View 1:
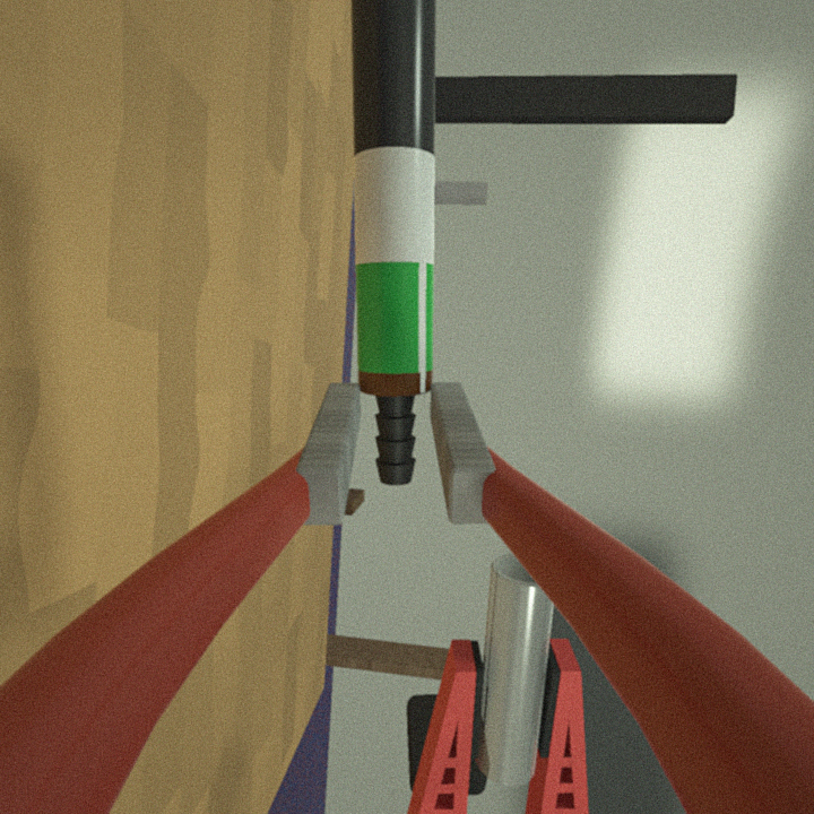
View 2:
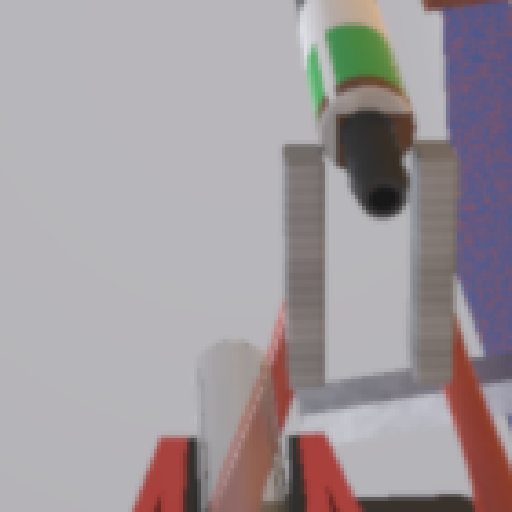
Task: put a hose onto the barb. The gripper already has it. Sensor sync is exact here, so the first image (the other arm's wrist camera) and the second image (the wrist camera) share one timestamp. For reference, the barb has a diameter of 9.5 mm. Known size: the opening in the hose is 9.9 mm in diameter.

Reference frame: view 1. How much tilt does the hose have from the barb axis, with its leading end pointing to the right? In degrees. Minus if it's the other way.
3
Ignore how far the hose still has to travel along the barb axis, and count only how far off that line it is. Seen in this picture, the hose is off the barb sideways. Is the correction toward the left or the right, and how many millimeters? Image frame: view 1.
Toward the left, 27.0 mm
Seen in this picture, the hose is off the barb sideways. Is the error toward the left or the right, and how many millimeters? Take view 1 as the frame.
Toward the right, 27.0 mm
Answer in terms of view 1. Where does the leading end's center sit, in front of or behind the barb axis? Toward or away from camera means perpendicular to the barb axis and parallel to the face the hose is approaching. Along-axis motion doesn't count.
in front
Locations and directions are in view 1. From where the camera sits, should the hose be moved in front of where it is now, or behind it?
behind
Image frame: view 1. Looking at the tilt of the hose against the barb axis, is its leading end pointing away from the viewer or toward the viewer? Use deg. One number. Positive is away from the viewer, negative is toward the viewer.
0
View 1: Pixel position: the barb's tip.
(395, 480)
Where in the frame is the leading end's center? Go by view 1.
(523, 568)
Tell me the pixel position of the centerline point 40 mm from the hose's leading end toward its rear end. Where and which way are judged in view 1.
(505, 747)
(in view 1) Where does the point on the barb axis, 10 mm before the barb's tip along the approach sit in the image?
(395, 520)
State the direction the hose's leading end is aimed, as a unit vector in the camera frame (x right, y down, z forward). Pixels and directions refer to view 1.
[0.04, -0.98, -0.19]
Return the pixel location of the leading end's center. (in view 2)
(231, 371)
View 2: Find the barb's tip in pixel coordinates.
(383, 198)
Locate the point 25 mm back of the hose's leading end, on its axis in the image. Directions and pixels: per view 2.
(242, 491)
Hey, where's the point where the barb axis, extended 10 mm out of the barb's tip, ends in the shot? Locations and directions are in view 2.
(392, 234)
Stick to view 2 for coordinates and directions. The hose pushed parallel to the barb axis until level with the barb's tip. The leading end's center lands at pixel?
(230, 333)
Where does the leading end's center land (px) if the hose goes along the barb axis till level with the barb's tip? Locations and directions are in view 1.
(525, 522)
